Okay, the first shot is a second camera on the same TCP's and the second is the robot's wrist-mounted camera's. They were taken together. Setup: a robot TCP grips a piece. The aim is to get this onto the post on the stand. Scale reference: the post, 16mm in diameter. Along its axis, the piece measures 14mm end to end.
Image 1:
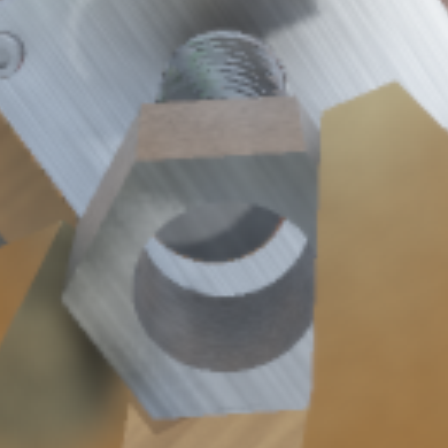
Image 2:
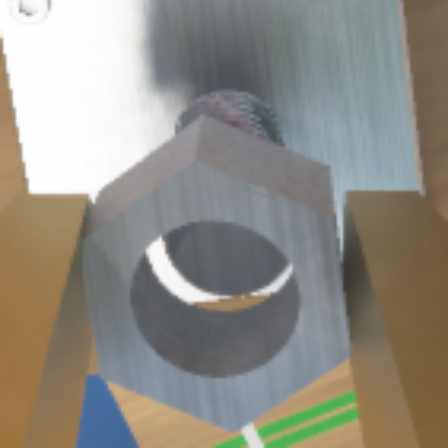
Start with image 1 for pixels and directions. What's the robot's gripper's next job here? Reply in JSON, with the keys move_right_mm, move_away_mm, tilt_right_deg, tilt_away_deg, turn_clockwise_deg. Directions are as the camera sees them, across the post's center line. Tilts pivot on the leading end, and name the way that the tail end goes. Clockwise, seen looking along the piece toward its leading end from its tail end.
{"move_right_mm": -1.4, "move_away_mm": -0.5, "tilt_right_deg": -3, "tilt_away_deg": 2, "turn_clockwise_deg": 0}
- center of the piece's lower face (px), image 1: (225, 219)
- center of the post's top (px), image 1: (213, 198)
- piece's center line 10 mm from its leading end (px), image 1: (226, 268)
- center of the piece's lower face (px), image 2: (222, 240)
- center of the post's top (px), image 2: (230, 236)
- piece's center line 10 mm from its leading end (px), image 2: (216, 283)
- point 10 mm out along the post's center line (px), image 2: (231, 278)
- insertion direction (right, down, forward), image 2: [0.02, -0.20, 0.98]
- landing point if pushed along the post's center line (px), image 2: (221, 227)
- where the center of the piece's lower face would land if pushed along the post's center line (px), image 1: (226, 203)
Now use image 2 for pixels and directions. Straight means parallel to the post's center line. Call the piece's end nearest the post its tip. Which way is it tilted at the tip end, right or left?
right
